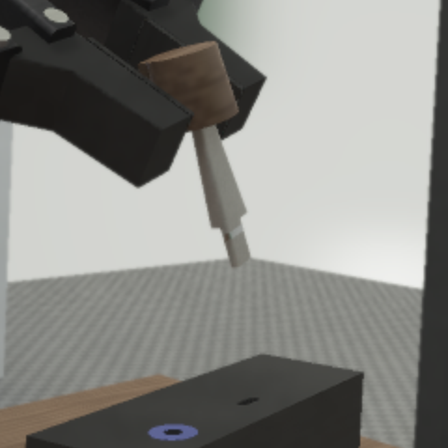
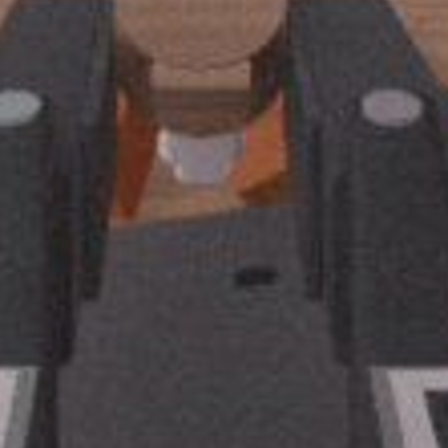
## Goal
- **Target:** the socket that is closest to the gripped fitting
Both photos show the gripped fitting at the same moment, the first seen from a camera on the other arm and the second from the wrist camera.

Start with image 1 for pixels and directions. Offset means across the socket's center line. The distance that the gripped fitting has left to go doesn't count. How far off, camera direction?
1.5 mm too close to the camera.

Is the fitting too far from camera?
No

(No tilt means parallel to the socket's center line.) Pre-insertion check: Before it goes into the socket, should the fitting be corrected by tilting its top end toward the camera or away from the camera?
Its top end should be tilted 11° away from the camera.

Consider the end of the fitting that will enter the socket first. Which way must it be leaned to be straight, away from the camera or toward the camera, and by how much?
Toward the camera, 11°

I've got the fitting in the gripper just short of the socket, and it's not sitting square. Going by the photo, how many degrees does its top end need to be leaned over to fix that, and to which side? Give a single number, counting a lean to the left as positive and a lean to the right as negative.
-17°

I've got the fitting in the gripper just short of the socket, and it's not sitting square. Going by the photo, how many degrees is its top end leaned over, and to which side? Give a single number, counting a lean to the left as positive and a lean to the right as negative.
17°
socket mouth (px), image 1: (247, 401)
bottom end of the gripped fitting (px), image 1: (241, 262)
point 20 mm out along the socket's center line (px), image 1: (252, 309)
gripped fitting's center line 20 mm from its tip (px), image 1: (216, 174)
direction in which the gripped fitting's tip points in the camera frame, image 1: [0.22, 0.94, 0.27]
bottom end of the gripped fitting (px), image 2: (201, 174)
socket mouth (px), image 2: (255, 276)
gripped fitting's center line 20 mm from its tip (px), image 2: (201, 107)
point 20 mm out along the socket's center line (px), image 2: (207, 205)
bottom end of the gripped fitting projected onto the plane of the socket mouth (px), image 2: (275, 285)
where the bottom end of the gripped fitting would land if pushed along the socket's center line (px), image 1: (234, 403)
